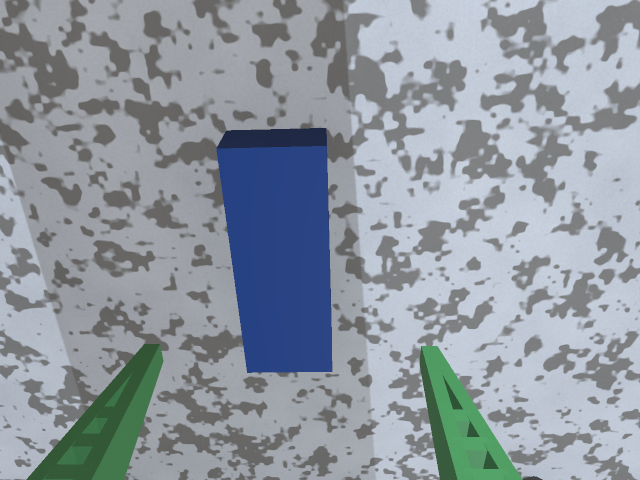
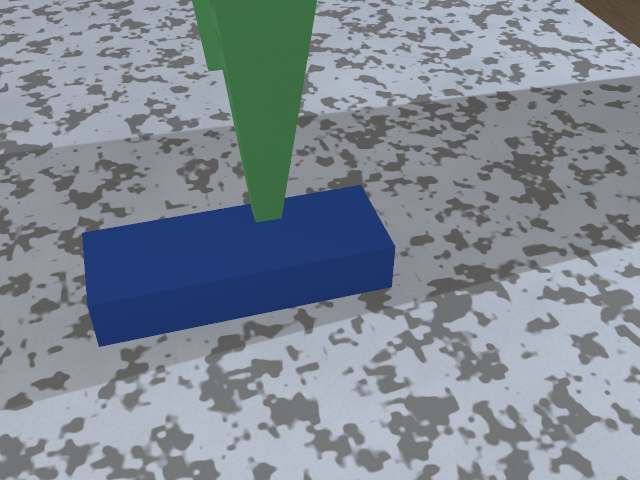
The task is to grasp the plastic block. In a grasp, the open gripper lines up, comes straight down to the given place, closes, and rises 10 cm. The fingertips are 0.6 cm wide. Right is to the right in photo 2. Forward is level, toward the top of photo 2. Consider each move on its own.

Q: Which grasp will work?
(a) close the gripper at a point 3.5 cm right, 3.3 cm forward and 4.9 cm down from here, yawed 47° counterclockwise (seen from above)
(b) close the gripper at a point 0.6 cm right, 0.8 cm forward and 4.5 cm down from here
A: (b)
